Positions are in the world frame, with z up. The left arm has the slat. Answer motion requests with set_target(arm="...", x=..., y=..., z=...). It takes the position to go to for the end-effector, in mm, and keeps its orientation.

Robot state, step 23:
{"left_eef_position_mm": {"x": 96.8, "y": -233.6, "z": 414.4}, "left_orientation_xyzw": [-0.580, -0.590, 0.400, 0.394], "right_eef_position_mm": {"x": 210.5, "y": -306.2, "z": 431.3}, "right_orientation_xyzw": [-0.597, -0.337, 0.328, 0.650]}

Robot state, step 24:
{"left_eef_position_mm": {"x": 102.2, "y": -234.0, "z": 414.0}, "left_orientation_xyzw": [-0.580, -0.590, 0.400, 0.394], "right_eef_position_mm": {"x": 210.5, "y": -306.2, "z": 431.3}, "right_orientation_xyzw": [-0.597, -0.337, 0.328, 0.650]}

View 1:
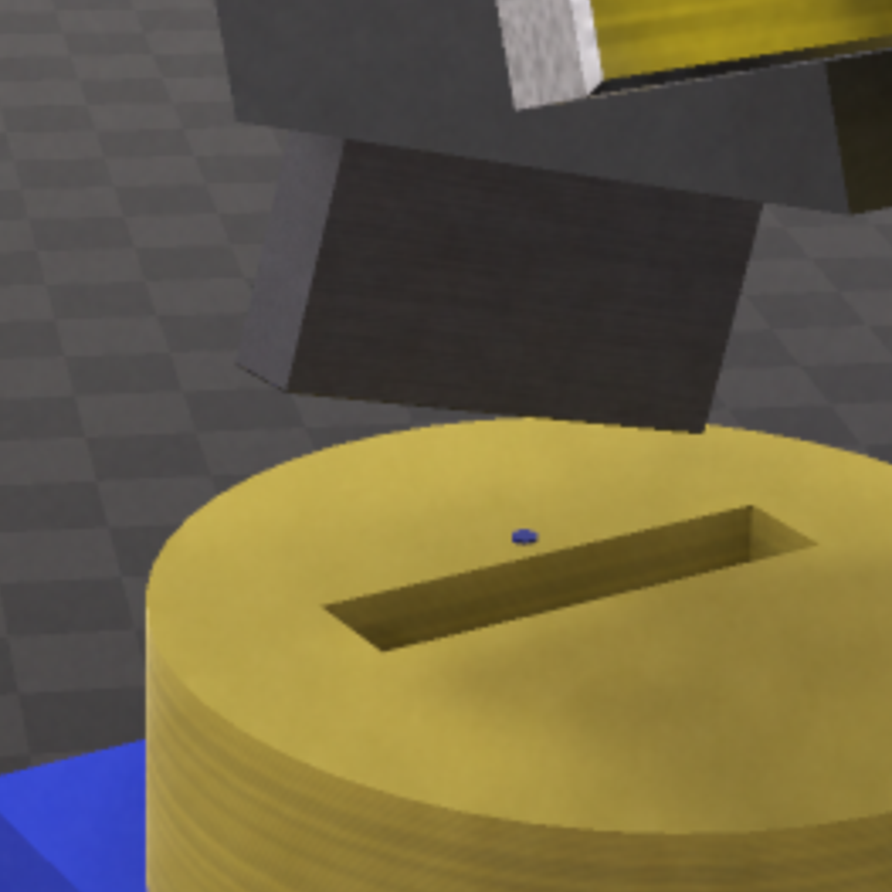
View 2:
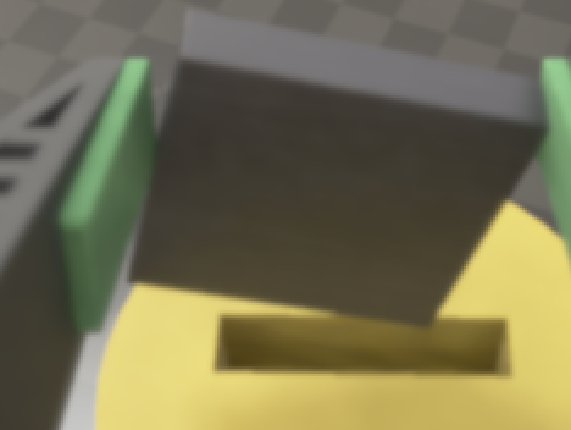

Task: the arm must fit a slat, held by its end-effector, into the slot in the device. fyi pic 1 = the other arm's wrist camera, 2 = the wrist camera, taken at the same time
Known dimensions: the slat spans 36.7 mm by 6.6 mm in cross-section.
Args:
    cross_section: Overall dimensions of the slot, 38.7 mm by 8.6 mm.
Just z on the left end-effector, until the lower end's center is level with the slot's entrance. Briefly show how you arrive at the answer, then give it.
Now at {"x": 102.2, "y": -234.0, "z": 414.0}
Move by {"x": 0.0, "y": 0.0, "z": -15.8}
x: 102.2 + 0.0 = 102.2
y: -234.0 + 0.0 = -234.0
z: 414.0 - 15.8 = 398.2
Answer: set_target(arm="left", x=102.2, y=-234.0, z=398.2)
